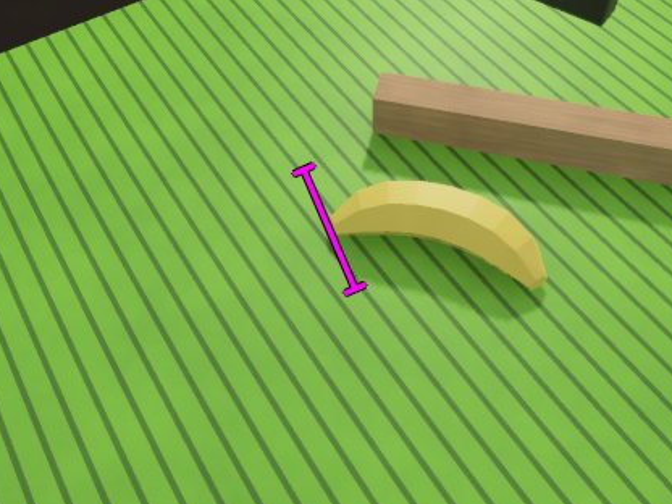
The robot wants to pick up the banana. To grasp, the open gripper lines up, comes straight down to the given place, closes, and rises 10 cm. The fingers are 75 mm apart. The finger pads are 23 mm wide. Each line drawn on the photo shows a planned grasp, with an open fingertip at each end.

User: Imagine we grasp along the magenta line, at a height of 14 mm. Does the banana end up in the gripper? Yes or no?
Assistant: No
